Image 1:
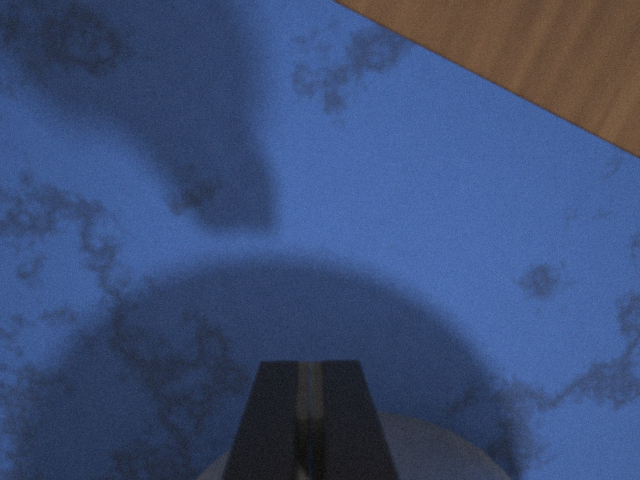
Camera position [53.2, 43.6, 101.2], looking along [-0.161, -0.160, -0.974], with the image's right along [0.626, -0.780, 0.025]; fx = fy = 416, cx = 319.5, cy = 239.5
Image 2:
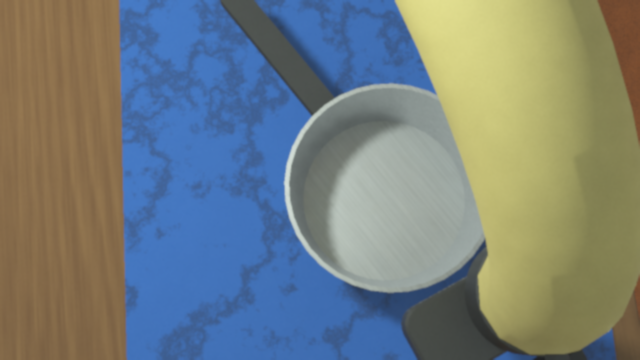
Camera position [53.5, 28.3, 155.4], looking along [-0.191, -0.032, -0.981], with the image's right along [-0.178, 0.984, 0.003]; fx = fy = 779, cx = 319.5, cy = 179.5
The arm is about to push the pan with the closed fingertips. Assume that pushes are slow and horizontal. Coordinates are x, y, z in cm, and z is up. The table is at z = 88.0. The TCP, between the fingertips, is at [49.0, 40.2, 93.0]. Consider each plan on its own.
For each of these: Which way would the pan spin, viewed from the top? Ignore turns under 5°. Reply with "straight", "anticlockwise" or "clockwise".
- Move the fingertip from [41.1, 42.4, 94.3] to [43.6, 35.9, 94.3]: clockwise
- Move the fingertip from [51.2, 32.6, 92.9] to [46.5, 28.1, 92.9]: clockwise
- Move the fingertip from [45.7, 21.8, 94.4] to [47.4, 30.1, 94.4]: anticlockwise
